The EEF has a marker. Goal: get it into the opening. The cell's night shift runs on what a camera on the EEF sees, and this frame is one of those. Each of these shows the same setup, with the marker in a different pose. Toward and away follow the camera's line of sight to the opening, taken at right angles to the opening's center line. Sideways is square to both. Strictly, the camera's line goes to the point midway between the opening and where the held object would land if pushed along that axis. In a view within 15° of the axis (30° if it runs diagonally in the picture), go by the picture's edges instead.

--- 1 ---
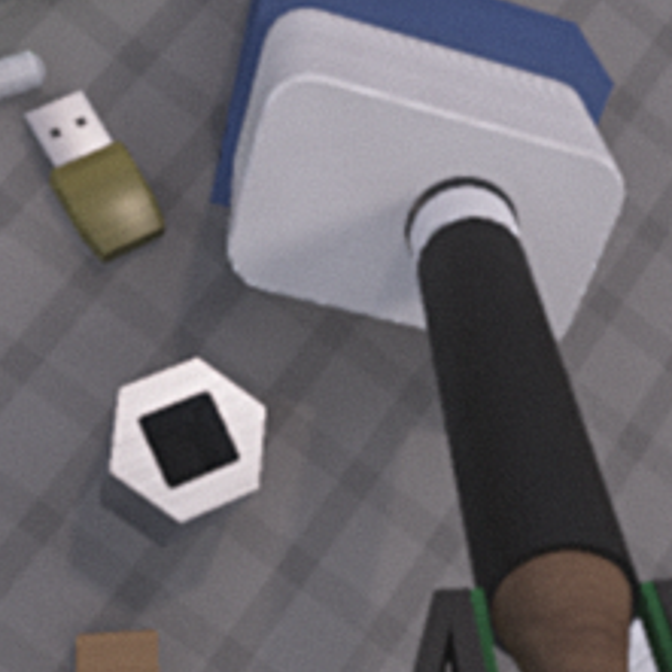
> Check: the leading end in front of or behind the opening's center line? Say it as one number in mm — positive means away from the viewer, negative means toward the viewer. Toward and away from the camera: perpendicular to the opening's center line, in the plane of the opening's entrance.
0
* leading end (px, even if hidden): (462, 234)

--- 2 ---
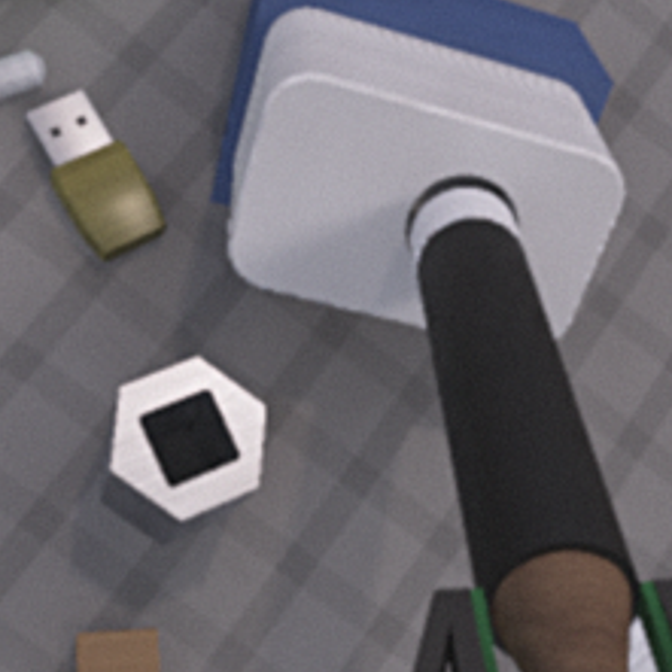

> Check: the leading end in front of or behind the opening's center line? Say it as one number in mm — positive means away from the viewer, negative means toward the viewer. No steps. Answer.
0
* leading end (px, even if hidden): (462, 235)

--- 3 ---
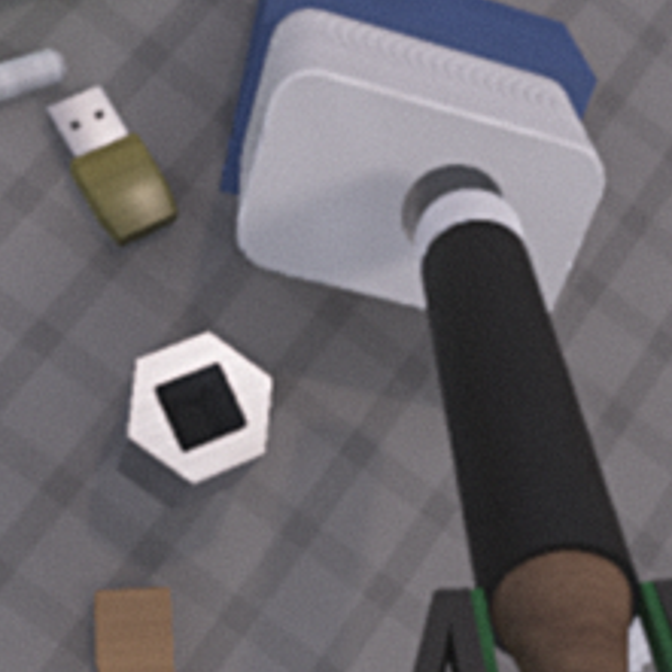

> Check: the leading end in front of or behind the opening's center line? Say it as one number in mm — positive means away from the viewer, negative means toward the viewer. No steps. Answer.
-4
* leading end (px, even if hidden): (467, 236)

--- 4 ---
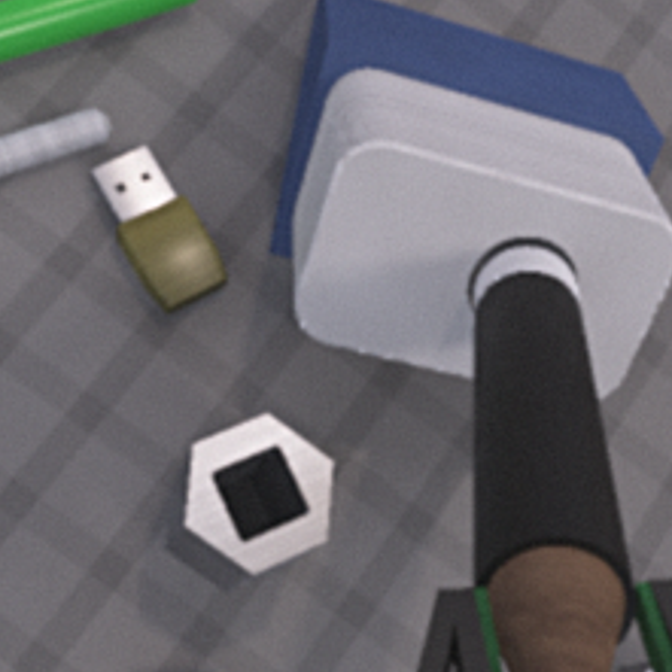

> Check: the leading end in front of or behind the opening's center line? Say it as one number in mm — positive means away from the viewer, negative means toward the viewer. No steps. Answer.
0
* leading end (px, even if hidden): (525, 294)

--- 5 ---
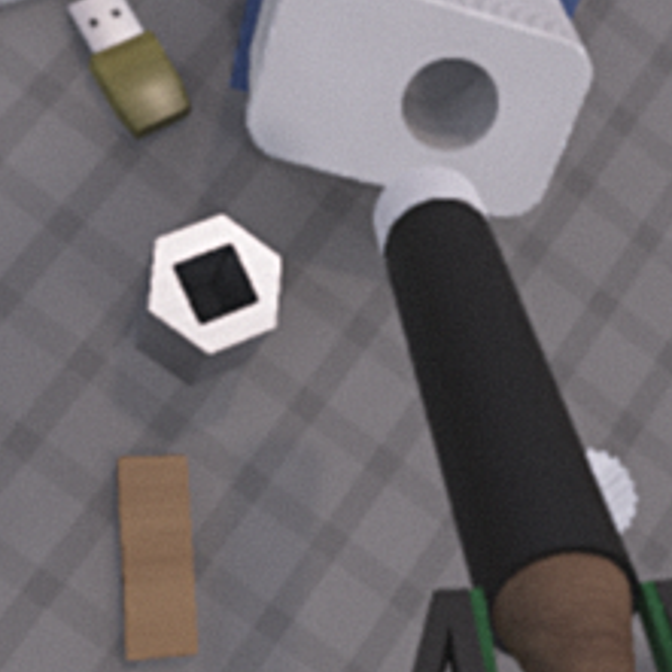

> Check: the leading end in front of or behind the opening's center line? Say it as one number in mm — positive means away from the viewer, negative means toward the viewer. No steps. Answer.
-3
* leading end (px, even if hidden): (426, 212)

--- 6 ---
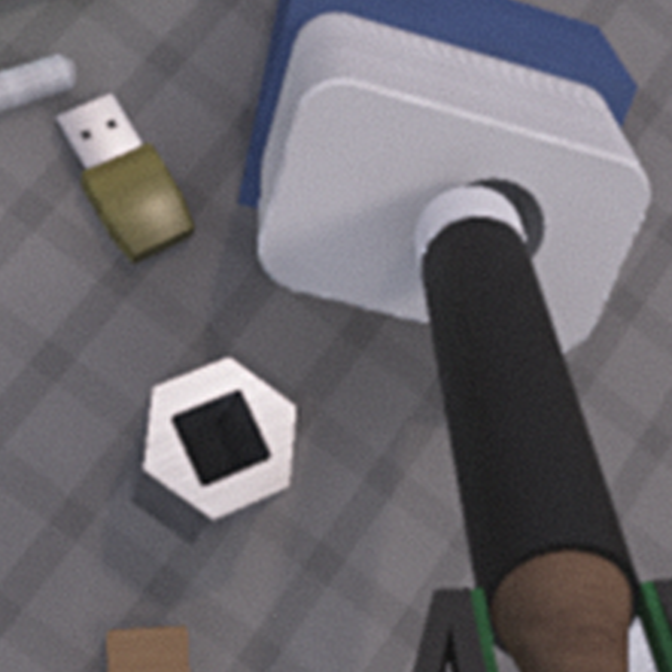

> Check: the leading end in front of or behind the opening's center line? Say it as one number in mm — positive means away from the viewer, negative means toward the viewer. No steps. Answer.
-3
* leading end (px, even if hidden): (467, 233)

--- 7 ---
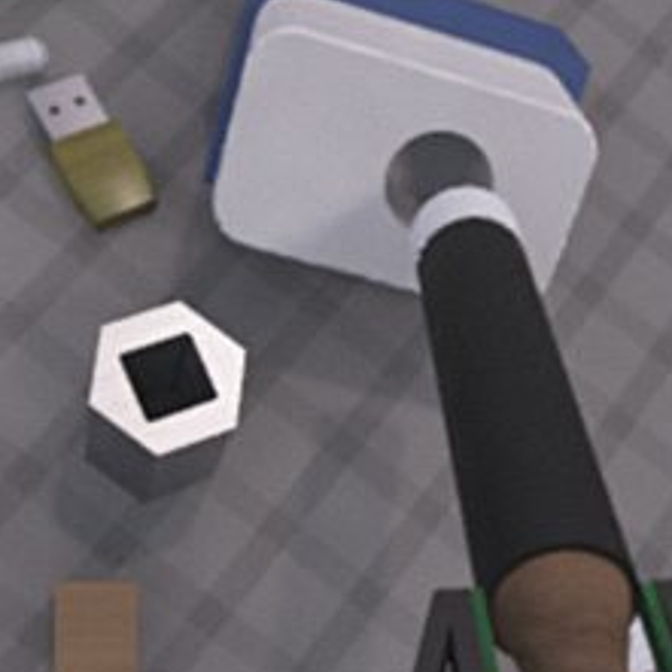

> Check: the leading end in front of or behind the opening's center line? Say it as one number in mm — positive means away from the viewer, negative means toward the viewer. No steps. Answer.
5
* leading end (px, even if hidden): (462, 234)

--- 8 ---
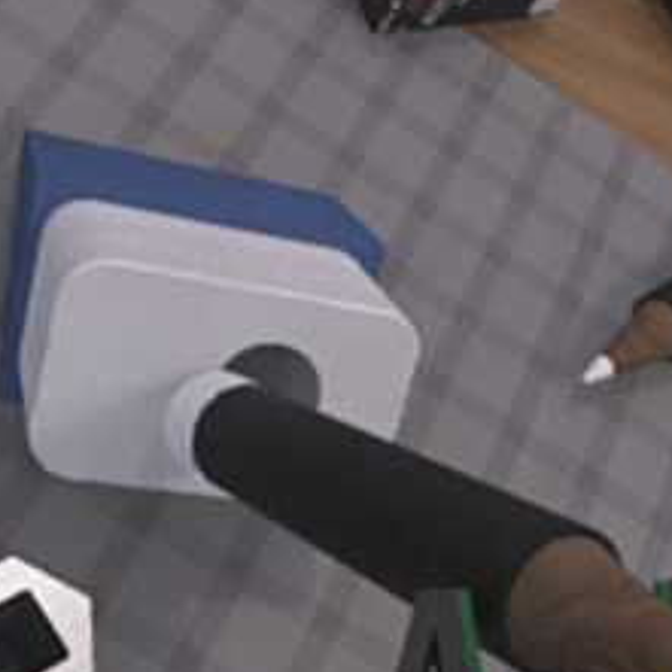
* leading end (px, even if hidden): (211, 422)
